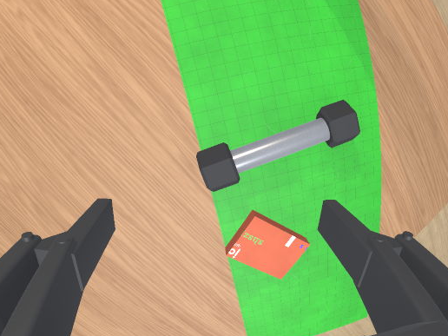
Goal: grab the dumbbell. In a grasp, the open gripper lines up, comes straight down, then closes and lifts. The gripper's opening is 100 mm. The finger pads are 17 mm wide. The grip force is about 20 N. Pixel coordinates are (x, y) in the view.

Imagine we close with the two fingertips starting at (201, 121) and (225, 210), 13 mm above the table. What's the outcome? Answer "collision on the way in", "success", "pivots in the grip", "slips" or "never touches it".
pivots in the grip
